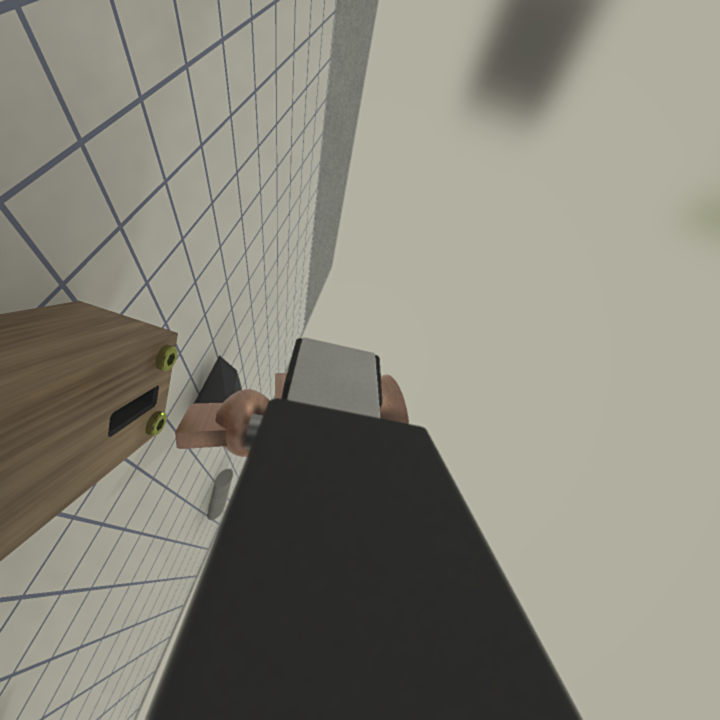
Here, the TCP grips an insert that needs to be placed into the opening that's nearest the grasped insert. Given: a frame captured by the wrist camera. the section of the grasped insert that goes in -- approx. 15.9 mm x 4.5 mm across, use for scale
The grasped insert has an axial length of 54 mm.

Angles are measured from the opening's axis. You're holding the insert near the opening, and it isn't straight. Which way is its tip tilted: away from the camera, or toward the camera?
toward
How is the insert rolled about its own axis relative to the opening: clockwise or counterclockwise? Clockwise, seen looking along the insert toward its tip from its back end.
clockwise
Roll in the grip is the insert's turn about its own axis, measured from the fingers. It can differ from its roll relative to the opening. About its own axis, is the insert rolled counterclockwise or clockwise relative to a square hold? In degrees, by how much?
22° clockwise
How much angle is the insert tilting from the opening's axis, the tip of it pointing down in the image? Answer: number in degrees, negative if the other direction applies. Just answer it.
21
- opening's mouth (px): (135, 409)
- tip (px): (183, 424)
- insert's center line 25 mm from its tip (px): (285, 420)
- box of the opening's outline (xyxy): [110, 387, 157, 434]
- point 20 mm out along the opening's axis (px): (212, 434)
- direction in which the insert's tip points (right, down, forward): [-0.98, 0.01, -0.22]
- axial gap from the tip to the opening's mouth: 13 mm
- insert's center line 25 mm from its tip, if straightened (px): (279, 455)
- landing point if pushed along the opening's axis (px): (135, 409)
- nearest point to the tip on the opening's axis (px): (184, 424)
